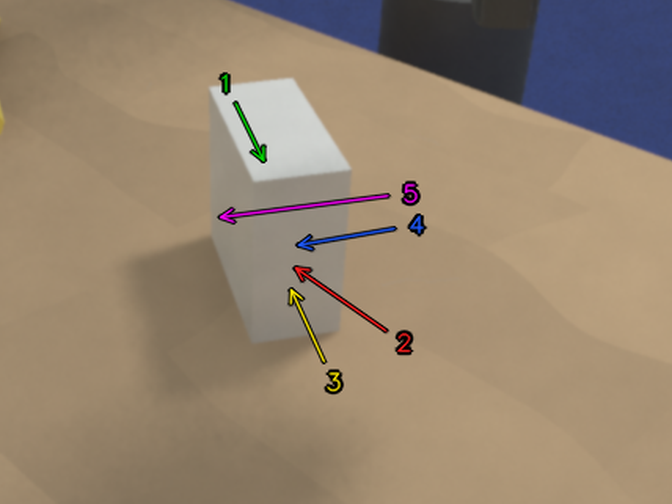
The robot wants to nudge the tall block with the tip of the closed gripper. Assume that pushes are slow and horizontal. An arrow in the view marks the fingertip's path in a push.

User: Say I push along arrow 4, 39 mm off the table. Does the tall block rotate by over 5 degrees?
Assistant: Yes.
